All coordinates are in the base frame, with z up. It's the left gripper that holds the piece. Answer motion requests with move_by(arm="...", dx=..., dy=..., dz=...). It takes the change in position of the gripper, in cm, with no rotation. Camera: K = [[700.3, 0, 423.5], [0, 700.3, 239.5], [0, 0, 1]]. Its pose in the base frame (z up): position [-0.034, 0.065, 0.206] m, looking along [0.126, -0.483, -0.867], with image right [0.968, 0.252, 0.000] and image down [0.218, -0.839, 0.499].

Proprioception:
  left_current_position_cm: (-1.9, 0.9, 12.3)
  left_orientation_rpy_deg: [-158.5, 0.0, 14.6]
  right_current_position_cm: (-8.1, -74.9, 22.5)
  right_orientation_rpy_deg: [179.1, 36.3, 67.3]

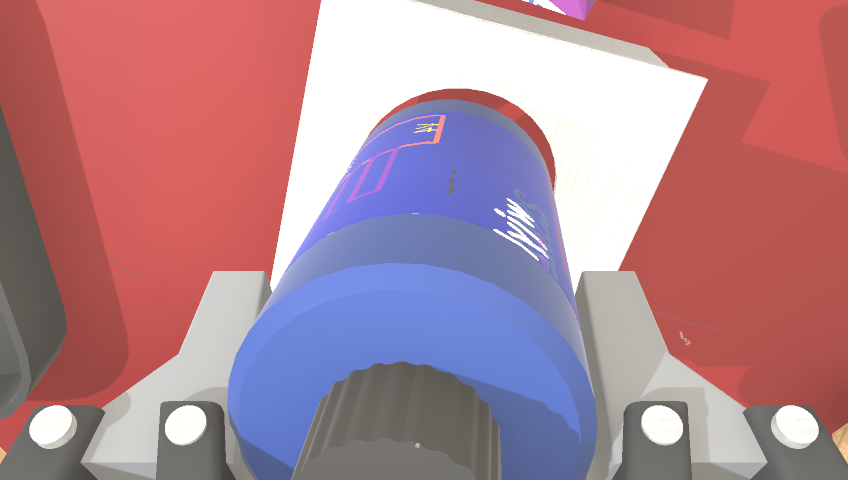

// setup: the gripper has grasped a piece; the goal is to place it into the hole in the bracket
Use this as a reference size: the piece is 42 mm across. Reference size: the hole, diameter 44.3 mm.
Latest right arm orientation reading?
[179.1, 36.3, 67.3]

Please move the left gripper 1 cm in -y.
move_by(arm="left", dx=0.0, dy=-1.0, dz=0.0)

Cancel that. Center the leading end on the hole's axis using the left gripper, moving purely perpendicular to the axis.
move_by(arm="left", dx=0.2, dy=-0.1, dz=0.0)
